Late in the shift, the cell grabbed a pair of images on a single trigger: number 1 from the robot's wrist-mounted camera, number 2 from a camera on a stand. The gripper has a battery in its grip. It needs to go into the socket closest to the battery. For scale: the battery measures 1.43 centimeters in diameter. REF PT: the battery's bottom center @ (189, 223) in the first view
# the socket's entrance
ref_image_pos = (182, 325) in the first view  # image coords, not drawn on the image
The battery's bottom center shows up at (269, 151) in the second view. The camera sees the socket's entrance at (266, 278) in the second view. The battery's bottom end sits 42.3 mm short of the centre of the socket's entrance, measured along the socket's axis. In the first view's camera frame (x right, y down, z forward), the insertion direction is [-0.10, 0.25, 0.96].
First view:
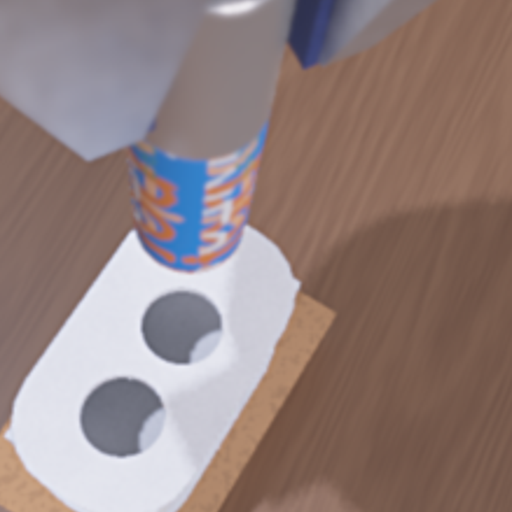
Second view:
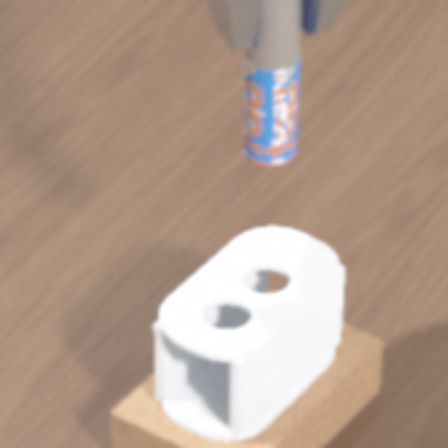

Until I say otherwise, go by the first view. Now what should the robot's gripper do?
It's lined up and straight, so push it straight in.
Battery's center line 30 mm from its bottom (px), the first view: (198, 87)
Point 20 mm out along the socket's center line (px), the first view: (184, 285)
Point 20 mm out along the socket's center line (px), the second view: (267, 220)
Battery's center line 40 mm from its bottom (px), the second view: (273, 16)
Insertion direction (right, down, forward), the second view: [-0.01, 0.64, 0.77]
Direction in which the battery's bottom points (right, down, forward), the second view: [-0.01, 0.64, 0.77]
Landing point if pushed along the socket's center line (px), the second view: (266, 278)
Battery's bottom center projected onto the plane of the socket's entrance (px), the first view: (182, 325)

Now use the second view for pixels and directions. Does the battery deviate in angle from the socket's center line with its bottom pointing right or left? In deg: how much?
0 degrees
